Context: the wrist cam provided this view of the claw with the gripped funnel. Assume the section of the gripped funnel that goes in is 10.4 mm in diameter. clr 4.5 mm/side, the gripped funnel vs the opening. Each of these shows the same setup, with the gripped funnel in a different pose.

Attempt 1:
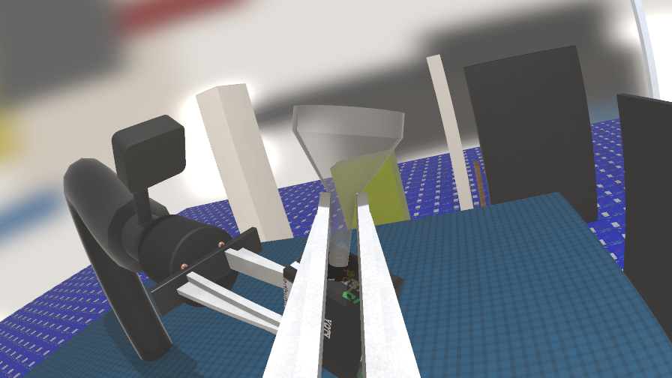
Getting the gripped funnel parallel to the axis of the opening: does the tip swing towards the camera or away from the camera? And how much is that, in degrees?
21° away

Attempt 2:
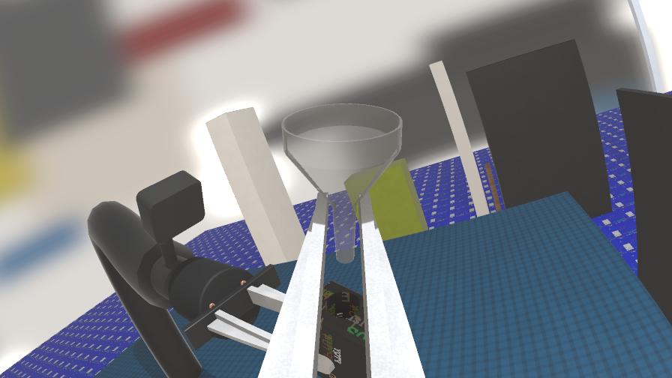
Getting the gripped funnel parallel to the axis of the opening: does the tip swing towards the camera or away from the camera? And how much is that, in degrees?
0°
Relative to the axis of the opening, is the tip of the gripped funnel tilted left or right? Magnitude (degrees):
0°

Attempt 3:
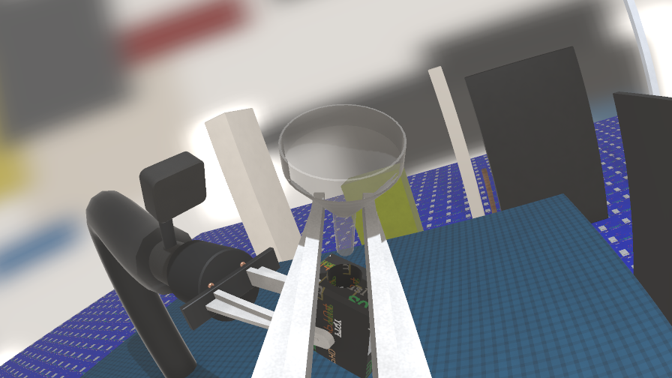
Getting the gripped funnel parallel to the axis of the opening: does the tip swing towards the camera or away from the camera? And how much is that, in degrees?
16° towards
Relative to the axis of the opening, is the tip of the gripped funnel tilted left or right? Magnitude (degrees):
1° right

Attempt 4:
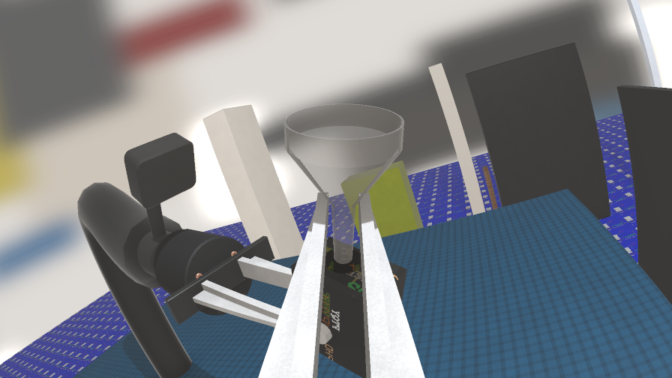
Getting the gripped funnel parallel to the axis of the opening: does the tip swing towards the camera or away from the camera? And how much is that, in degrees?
0°
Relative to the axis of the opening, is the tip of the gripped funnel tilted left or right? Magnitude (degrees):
0°

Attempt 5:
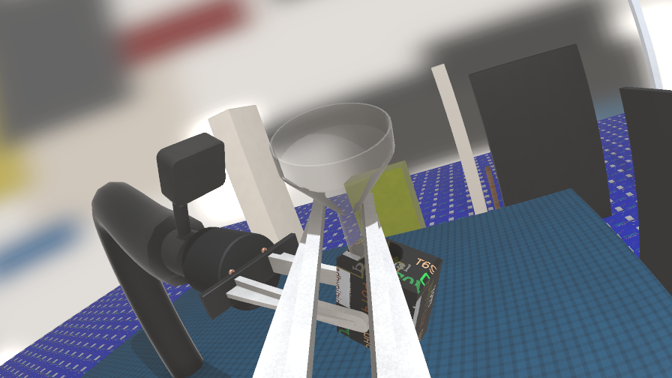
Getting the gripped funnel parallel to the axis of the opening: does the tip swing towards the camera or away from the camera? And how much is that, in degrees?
11° towards
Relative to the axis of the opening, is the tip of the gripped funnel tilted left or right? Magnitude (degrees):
10° right

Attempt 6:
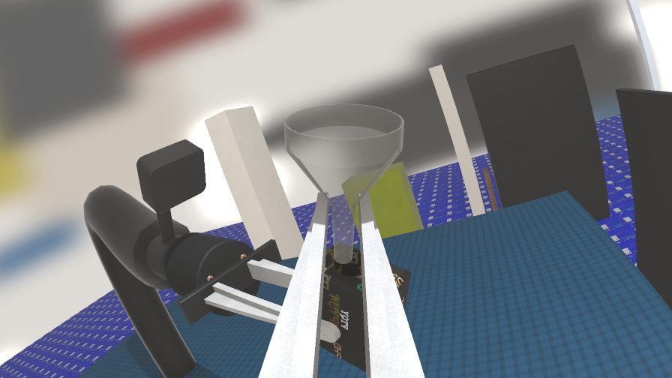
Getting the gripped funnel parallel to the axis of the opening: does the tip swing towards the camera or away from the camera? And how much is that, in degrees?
0°
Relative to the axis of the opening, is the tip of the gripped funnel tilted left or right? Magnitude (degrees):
0°

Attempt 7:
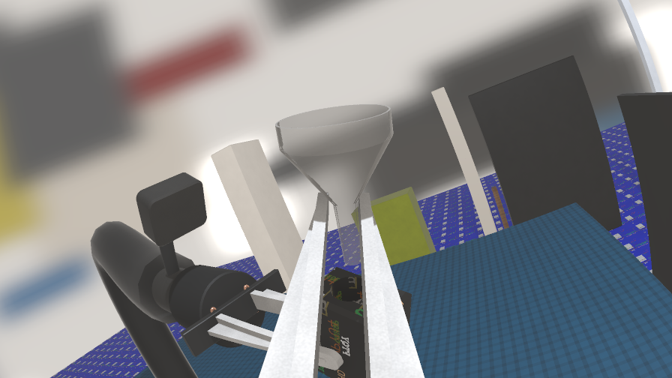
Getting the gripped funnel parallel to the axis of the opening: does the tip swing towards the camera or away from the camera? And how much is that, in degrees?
3° away
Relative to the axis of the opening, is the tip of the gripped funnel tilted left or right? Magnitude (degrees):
4° right

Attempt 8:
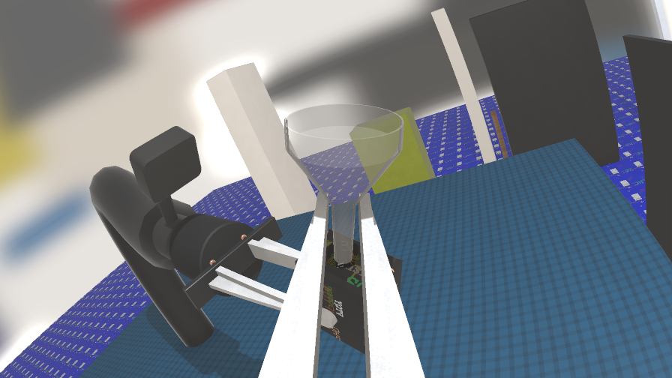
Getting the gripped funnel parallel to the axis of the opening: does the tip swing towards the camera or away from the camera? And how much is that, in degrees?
8° away
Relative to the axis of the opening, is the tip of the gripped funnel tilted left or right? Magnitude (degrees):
4° left
